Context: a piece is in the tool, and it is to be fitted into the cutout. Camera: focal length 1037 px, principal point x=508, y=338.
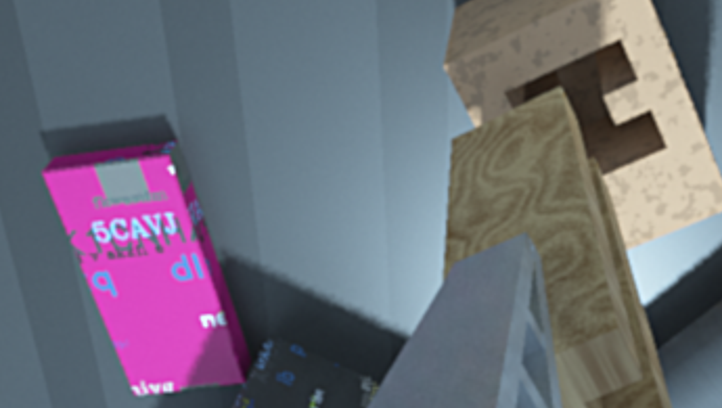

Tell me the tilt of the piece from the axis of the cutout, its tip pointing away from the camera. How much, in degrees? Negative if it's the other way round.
2

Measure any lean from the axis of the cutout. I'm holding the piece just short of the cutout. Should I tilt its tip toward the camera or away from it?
Toward the camera.

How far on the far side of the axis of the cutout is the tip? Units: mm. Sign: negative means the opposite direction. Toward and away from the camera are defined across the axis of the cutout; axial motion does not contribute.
4

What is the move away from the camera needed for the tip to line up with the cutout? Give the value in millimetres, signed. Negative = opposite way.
-4

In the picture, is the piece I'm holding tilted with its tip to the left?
Yes

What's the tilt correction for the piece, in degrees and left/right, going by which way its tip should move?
2° right
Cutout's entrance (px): x=587, y=120
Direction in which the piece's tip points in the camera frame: [-0.03, -0.50, 0.86]
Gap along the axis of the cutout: 10 mm
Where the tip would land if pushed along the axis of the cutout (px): x=531, y=145
